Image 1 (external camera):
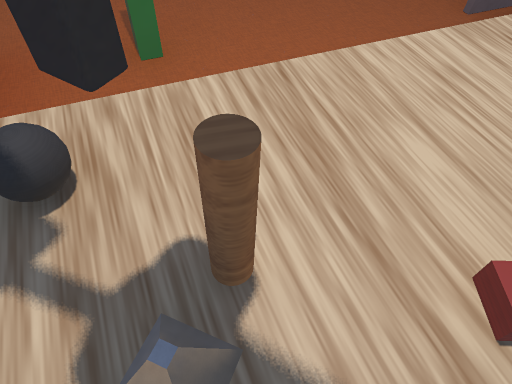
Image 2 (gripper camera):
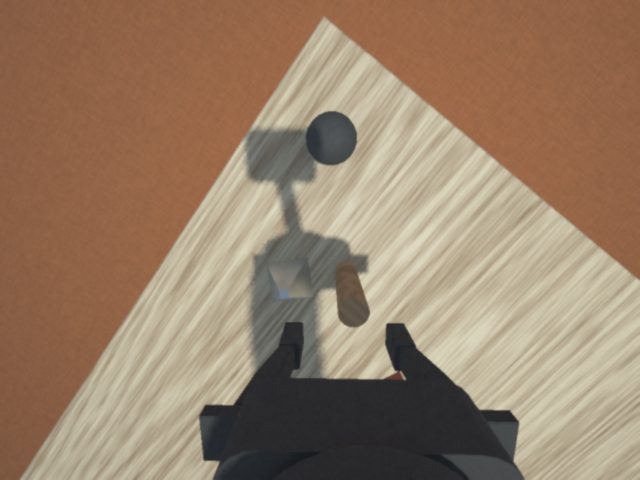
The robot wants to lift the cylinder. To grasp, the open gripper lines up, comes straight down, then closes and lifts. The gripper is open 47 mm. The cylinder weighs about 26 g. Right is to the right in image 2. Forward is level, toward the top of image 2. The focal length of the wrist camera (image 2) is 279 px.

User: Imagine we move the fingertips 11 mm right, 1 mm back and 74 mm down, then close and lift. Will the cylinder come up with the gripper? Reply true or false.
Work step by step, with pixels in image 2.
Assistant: Open fingertips: (324, 289) and (380, 289)
Their height above the table: 67 mm
Way in: clear.
The fingers overlap it by 30 mm from their tips.
Width at the pads: 23 mm
Once gripped, the pads press on it head-on.
Weight: about 26 g
Center of mass: (348, 288), 7 mm horizontally from the middle of where it's gripped
The pads can hold that.
Answer: true

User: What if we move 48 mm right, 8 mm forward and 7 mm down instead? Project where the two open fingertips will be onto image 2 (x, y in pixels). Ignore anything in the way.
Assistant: (384, 316) and (464, 317)

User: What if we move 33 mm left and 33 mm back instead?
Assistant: (250, 382) and (327, 383)

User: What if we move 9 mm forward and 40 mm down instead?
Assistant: (308, 292) and (374, 293)

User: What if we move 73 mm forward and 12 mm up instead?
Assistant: (299, 209) and (397, 209)
